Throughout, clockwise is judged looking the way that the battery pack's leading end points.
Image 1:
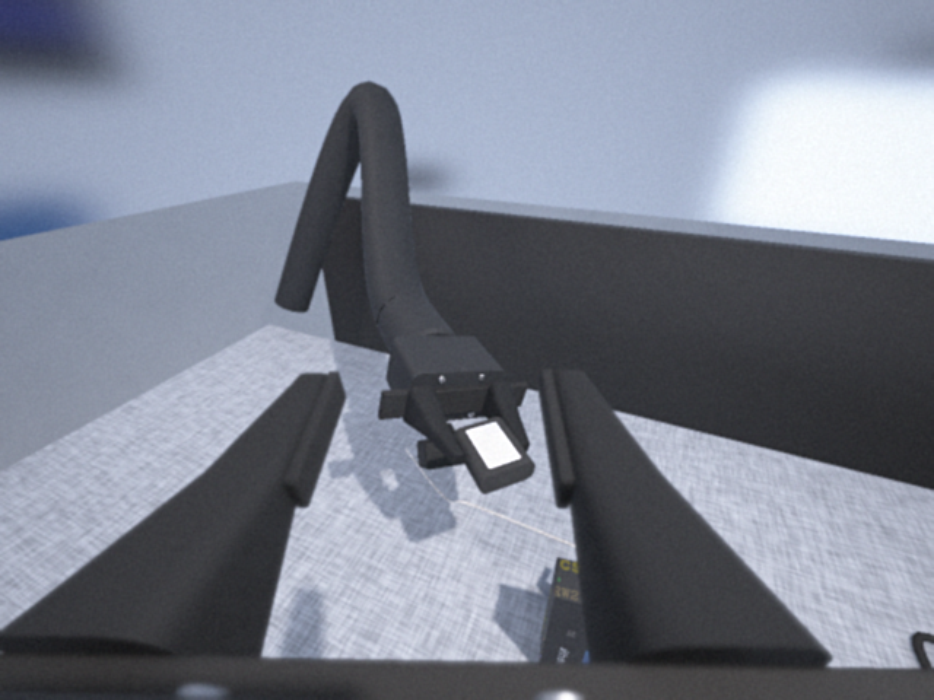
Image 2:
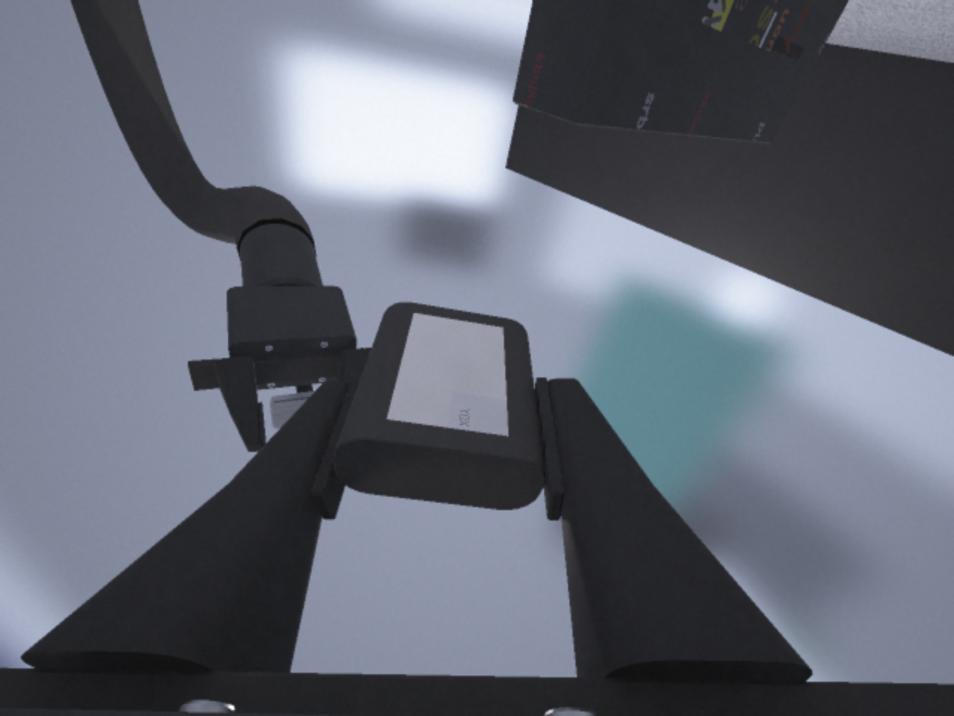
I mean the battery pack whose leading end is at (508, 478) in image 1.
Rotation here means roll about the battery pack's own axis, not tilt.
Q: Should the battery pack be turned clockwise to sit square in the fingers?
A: No
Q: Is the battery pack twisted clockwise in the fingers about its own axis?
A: Yes
